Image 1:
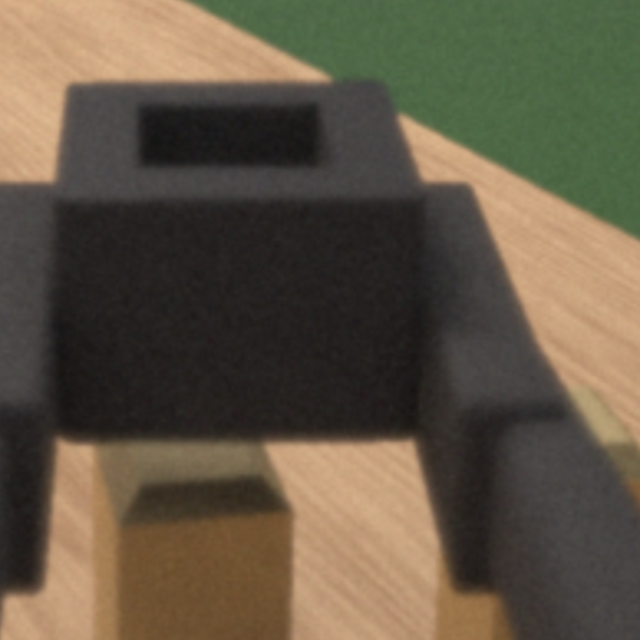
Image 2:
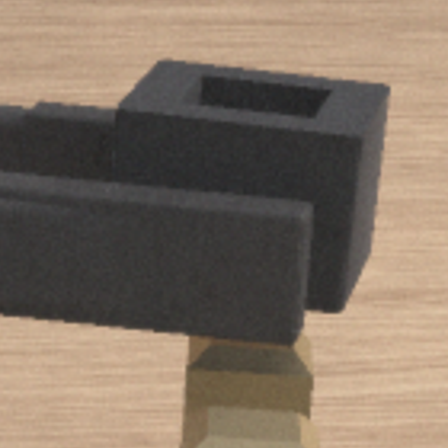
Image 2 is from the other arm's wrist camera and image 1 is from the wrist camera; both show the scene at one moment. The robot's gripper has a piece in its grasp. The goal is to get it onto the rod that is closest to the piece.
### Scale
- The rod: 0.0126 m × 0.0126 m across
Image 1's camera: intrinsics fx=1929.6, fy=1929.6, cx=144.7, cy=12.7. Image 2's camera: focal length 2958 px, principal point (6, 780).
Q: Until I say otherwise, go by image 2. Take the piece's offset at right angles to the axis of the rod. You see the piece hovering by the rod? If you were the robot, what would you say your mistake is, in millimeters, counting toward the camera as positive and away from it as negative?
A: +3 mm
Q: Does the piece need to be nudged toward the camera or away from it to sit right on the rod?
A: Away from it
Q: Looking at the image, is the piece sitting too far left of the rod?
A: Yes
